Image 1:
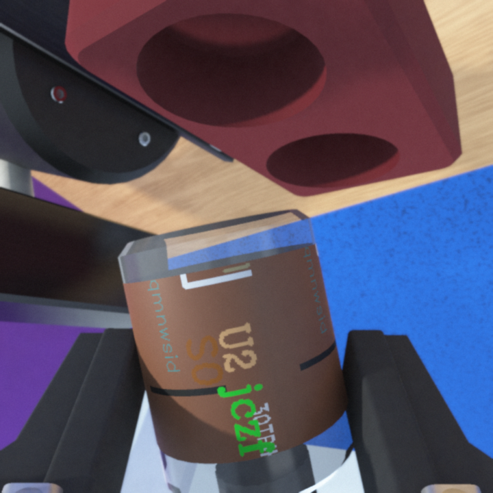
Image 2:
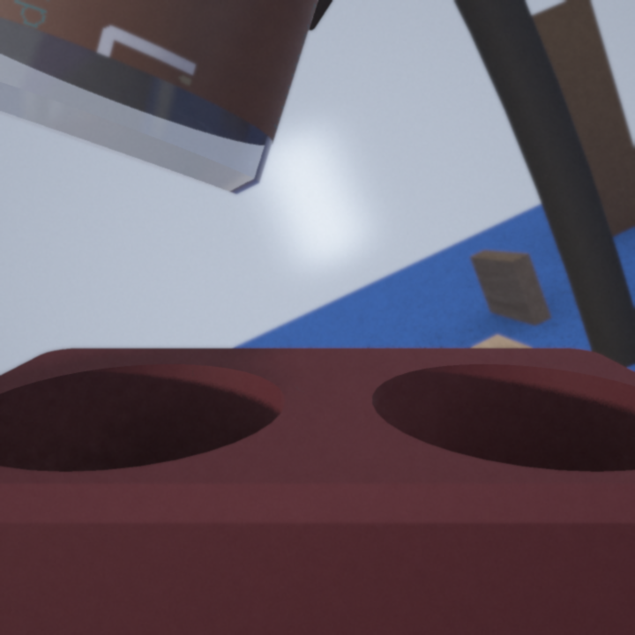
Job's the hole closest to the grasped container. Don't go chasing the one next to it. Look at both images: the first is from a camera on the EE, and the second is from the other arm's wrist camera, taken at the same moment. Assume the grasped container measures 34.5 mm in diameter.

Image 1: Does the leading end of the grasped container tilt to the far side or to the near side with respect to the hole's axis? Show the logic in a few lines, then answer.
If it were straight, the grasped container would be seen about 74° from end-on
It's seen about 88° from end-on
Its tail end leans 88 - 74 = 14° to the far side, so its leading end points to the near side
Answer: Near side

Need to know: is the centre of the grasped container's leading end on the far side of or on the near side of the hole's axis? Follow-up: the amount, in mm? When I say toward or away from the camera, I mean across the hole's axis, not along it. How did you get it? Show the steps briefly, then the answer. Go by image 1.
Image 1: leading end at [213, 226], hole at [232, 81]
Image 2: leading end at [96, 146], hole at [131, 404]
Let g be the gap along the axis, d the offset away from image 1's camera, and s the offset to the right in image 1
s ≈ -2.8 mm
In image 1 it looks 24.5 mm out along the axis: 0.83 g + 0.55 d + 0.01 s = 24.5
In image 2 it looks 26.9 mm out along the axis: 0.95 g - 0.26 d + 0.17 s = 26.9
Solving: g = 29.0 mm, d = 0.8 mm
Answer: Far side, 0.8 mm

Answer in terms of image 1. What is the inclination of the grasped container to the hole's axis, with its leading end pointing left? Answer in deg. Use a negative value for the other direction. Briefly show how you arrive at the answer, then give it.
Leading end at [213, 226]
30 mm back along its center line: [247, 389]
If it were straight, that would be at [209, 403]
The difference has a component of 38.7 px right
At about 5.81 px/mm, that's 38.7 / 5.81 = 6.7 mm
Its tail end leans asin(6.7 / 30) = 13° that way, so its leading end points left
Answer: 13

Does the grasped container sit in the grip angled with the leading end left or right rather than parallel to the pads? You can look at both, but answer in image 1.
Left
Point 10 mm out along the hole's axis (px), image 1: [231, 129]
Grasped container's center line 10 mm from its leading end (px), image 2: [122, 50]
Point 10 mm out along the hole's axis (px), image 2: [126, 320]
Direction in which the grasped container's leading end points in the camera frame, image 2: [-0.32, 0.94, 0.14]
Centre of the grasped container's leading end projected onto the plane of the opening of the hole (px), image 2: [113, 411]
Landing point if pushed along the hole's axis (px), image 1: [217, 83]

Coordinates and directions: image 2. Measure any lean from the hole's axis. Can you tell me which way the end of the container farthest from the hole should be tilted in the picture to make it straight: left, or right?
Left

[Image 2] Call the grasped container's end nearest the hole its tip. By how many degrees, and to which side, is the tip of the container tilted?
18° to the left

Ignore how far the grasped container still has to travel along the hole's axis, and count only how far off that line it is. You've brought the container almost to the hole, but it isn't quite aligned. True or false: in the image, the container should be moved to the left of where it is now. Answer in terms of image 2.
False
